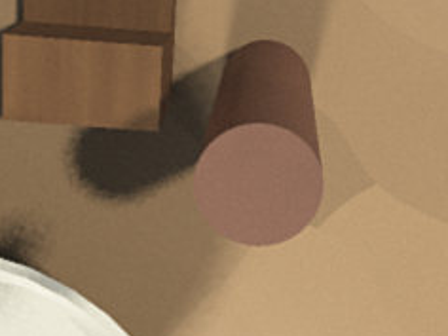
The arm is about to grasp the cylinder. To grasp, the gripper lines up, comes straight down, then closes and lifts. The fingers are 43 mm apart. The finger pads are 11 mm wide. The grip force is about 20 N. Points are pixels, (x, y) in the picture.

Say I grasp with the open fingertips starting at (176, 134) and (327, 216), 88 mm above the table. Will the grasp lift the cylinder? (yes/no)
yes
